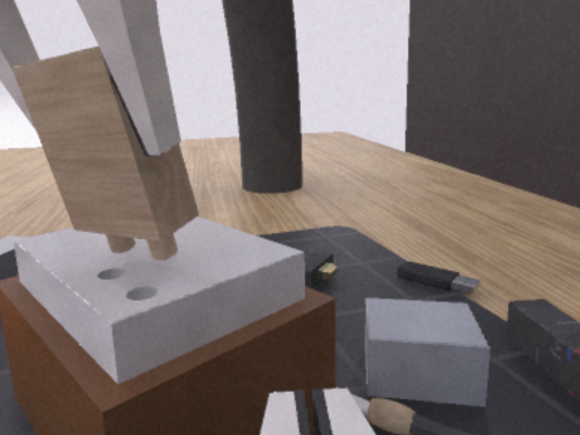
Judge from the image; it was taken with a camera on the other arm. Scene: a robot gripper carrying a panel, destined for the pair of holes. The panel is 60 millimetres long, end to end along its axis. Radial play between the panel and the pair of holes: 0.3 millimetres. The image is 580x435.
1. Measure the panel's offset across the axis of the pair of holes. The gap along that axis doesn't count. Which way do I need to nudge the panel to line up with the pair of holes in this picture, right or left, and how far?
Left, 5.9 mm
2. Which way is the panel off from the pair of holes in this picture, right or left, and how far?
Right, 5.9 mm
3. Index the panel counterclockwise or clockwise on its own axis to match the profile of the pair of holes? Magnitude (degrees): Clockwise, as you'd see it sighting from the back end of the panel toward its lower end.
clockwise, 15°
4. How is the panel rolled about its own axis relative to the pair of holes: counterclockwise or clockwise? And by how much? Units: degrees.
counterclockwise, 15°
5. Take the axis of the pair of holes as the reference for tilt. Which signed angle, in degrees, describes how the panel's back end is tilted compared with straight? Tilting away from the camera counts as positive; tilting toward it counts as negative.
-4°
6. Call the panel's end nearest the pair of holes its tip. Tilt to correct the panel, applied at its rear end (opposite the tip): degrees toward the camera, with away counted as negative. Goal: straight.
-4°
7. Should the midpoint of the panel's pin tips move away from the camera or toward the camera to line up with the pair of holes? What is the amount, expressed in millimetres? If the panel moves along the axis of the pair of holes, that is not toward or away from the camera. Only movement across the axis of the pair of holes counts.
toward, 10.8 mm
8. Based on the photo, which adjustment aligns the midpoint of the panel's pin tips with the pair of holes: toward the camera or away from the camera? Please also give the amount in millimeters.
toward, 10.8 mm
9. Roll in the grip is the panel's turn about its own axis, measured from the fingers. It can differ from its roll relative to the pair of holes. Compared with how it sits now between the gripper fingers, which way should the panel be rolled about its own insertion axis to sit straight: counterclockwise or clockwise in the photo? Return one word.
clockwise
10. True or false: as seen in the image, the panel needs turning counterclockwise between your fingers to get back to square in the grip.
False
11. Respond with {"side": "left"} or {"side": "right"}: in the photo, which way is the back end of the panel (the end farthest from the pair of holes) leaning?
{"side": "left"}
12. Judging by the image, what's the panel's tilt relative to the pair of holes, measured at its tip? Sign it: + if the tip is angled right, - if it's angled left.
12°
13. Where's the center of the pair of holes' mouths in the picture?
[126, 282]
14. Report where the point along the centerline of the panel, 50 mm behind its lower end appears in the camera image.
[89, 90]
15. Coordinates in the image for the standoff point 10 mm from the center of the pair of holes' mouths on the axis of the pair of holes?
[122, 249]
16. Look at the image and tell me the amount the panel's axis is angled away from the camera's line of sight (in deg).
67°
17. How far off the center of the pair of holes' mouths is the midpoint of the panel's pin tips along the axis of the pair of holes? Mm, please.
4.9 mm
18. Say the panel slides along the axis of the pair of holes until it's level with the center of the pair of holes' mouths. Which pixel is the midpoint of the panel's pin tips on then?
[145, 266]
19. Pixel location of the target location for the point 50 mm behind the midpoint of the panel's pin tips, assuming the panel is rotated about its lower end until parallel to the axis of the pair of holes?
[128, 84]
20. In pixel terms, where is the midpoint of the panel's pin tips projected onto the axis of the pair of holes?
[124, 266]
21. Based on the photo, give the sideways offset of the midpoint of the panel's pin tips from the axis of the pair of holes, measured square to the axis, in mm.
12.3 mm
